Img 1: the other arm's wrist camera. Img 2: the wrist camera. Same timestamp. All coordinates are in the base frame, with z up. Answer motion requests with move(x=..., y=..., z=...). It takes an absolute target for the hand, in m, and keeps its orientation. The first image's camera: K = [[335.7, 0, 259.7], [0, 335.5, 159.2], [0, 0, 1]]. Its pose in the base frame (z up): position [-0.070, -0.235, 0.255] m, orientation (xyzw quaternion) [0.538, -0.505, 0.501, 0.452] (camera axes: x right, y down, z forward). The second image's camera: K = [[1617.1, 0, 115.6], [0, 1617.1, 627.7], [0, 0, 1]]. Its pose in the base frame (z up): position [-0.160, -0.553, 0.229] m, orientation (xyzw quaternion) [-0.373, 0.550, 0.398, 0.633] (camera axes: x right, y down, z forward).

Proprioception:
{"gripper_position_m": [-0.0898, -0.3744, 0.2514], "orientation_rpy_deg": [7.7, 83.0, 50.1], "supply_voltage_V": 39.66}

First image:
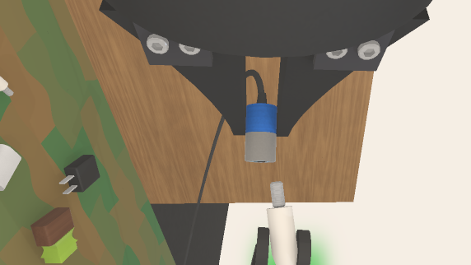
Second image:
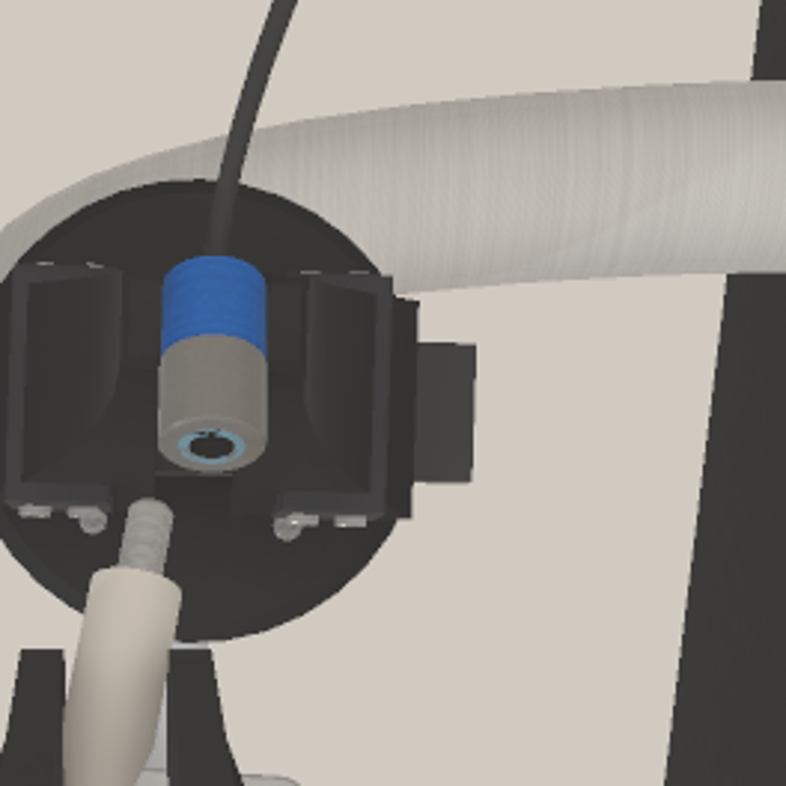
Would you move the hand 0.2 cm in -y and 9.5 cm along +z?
move(x=-0.0898, y=-0.3764, z=0.3464)
